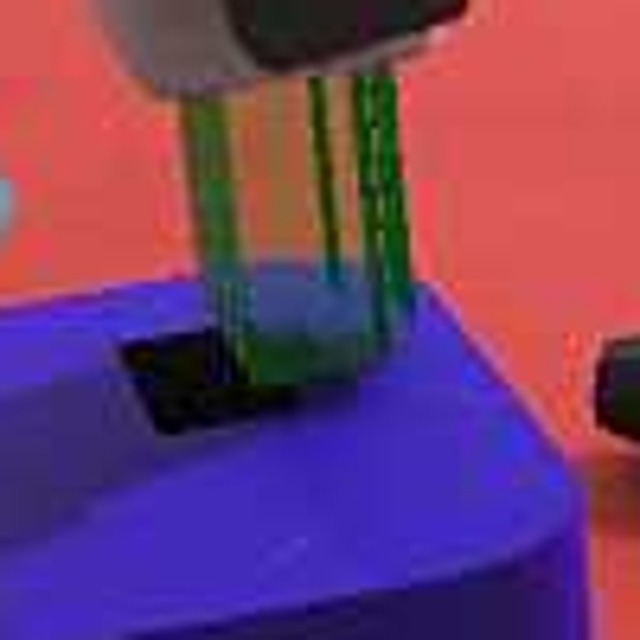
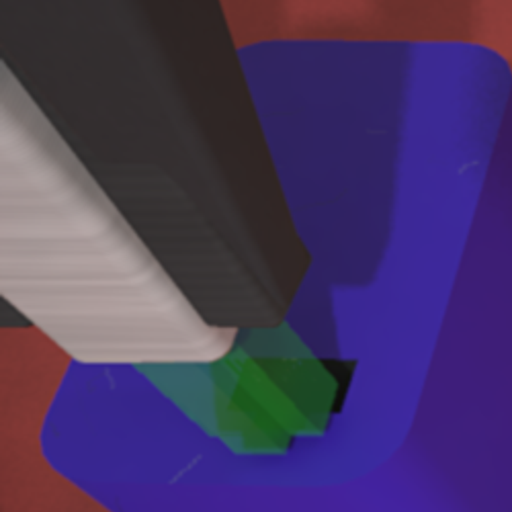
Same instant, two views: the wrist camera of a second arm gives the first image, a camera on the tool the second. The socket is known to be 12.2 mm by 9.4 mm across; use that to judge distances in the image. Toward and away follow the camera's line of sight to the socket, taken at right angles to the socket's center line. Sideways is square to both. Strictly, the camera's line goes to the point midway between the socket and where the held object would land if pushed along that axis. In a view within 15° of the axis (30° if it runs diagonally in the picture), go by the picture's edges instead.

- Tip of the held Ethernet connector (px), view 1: (293, 336)
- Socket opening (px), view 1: (208, 375)
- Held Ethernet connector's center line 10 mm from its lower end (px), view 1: (273, 141)
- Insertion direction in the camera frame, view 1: [0.14, 0.94, 0.32]
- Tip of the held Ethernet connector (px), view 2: (276, 411)
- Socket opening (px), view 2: (293, 384)
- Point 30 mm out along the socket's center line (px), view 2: (72, 136)
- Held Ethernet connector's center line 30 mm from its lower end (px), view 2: (38, 163)
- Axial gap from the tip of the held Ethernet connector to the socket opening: 1.2 mm
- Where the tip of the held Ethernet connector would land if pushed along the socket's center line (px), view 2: (283, 418)
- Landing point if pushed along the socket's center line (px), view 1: (296, 358)
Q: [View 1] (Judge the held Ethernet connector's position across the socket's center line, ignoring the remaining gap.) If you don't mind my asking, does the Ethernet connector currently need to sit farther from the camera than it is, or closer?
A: closer
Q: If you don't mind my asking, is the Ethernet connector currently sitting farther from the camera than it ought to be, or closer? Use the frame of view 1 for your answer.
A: farther
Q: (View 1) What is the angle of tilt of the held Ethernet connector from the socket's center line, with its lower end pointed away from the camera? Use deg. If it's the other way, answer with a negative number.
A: 0
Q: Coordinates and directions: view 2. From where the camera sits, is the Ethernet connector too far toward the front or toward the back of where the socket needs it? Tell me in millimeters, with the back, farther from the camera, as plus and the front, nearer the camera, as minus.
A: -3.2 mm
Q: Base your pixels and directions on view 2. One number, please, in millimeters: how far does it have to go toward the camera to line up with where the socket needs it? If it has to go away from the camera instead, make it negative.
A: -3.2 mm
